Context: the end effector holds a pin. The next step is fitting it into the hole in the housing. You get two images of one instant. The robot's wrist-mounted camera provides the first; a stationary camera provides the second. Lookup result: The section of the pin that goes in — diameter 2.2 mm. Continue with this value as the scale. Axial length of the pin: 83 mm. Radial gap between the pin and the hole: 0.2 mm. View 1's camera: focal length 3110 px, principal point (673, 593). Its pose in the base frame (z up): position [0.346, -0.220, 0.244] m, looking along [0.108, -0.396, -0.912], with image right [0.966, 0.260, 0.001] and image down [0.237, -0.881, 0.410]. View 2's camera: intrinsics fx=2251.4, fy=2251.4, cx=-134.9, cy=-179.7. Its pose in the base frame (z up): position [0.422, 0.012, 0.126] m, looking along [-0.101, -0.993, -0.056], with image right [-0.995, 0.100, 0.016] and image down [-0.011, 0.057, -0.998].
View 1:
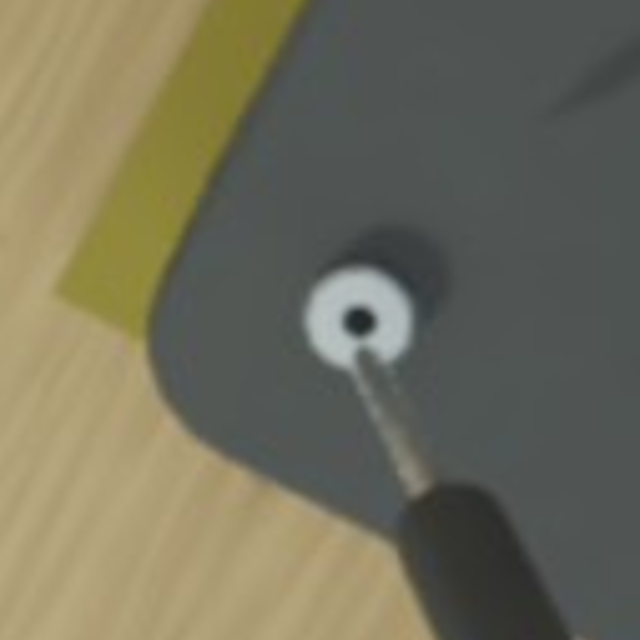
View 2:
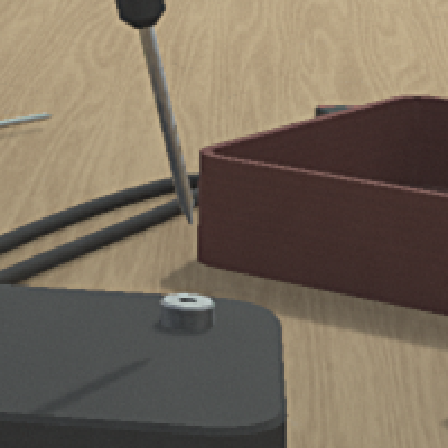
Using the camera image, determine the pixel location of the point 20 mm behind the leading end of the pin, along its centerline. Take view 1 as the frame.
(416, 463)
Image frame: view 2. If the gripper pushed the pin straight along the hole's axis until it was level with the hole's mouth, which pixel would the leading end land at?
(188, 305)
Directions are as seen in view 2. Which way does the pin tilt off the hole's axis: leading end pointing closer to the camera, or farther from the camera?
Farther
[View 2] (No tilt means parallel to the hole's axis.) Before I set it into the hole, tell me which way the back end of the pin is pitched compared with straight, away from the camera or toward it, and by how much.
Toward the camera by 6°
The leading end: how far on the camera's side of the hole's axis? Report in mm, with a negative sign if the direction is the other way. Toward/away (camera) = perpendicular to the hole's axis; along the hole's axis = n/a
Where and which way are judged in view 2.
3
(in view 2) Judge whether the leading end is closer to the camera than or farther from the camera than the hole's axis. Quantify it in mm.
3 mm closer
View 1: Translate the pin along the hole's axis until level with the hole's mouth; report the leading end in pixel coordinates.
(374, 289)
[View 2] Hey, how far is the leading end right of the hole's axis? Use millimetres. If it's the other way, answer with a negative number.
0
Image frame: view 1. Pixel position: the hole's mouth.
(359, 321)
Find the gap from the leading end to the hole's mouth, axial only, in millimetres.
11
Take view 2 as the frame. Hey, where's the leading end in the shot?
(190, 224)
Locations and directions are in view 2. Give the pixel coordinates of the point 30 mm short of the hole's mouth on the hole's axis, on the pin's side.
(192, 88)
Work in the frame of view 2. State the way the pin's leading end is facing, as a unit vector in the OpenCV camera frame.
[0.23, 0.96, 0.12]
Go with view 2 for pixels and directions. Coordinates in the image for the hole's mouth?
(187, 300)
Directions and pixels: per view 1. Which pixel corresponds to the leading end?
(358, 345)
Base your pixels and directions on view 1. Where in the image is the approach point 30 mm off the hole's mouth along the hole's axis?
(313, 486)
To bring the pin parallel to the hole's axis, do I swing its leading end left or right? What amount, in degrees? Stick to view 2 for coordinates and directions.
14° left
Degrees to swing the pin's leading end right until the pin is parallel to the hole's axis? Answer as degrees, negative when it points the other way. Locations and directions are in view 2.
-14
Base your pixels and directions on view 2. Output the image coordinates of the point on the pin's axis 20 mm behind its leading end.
(159, 87)
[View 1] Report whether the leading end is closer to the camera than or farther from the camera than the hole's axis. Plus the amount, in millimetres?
3 mm closer
